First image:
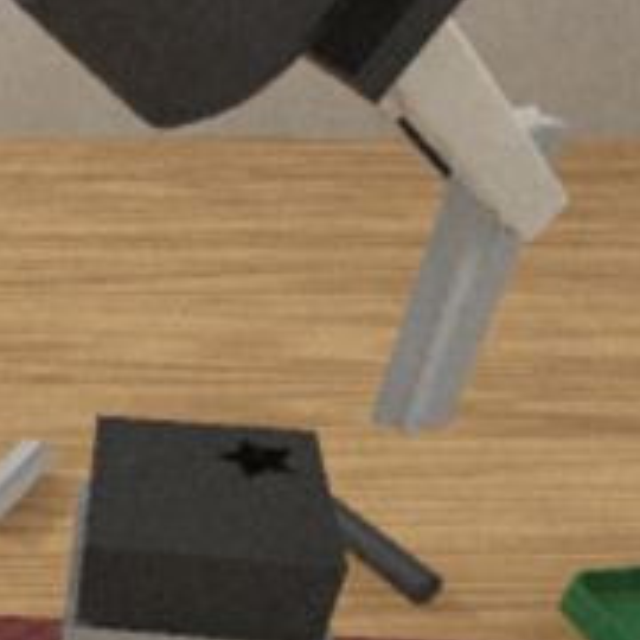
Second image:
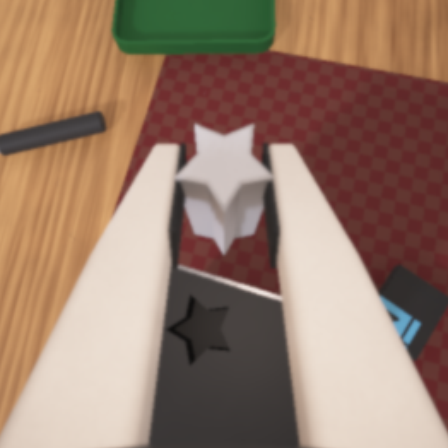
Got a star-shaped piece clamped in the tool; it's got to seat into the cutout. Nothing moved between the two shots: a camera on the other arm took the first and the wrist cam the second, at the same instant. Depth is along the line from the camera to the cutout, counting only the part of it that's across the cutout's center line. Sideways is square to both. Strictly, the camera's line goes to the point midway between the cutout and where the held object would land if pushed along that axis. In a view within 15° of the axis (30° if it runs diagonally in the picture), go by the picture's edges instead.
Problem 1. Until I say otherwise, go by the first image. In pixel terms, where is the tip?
(406,419)
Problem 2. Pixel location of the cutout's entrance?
(258,458)
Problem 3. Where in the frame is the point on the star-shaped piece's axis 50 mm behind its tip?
(488,193)
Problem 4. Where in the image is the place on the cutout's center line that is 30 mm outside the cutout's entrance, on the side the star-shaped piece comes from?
(287,340)
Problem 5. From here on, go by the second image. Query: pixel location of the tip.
(224,225)
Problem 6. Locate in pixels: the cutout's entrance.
(200,328)
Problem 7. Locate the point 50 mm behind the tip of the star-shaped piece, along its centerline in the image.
(224,181)
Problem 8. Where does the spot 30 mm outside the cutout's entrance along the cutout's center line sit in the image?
(190,329)
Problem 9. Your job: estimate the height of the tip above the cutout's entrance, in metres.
0.0124 m
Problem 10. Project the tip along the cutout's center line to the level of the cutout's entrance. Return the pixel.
(225,232)
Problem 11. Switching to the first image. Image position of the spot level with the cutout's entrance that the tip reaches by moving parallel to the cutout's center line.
(389,465)
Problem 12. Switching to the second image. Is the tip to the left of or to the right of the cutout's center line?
right
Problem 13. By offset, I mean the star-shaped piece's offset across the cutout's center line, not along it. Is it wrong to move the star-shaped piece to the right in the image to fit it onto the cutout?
Yes
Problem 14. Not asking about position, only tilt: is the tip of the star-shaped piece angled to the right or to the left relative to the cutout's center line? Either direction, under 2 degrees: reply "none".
left
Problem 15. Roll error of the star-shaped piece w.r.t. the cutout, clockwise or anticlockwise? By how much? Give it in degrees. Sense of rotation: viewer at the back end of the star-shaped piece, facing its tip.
anticlockwise, 16.9 degrees
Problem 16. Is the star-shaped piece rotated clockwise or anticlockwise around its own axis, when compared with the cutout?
anticlockwise
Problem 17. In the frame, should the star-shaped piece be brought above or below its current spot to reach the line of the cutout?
Below
